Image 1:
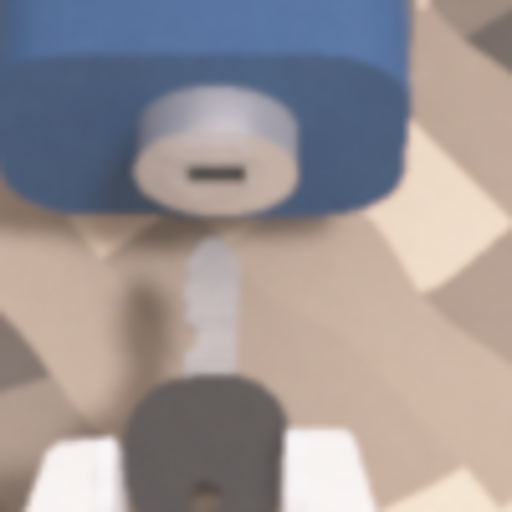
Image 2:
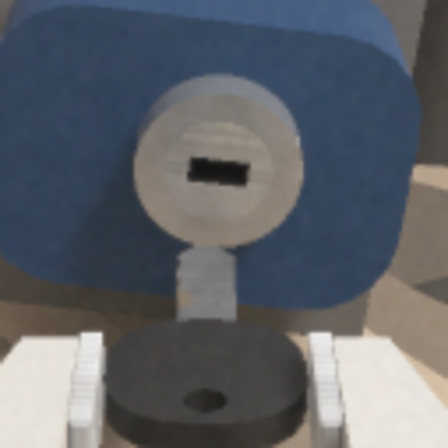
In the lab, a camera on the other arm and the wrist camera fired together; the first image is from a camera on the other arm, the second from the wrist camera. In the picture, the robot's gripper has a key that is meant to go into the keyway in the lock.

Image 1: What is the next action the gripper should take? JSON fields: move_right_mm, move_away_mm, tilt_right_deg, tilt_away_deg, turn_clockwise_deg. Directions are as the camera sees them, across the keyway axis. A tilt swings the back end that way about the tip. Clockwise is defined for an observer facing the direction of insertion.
{"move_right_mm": 0.0, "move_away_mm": -8.1, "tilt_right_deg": 0, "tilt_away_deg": 0, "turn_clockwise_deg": 7}
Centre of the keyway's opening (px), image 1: [216, 173]
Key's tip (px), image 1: [213, 243]
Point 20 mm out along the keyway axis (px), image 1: [211, 324]
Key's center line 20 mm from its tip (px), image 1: [209, 394]
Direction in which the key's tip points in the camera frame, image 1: [0.03, -0.90, 0.43]
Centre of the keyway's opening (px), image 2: [218, 172]
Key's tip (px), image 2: [205, 254]
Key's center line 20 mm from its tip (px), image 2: [205, 343]
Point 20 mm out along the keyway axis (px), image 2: [220, 250]
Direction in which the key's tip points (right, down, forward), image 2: [0.01, -0.38, 0.93]
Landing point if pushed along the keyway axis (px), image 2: [205, 235]
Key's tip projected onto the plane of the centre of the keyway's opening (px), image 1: [214, 209]
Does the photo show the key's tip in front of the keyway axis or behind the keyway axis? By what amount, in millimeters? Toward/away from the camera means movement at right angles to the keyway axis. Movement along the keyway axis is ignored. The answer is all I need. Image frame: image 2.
8 mm behind
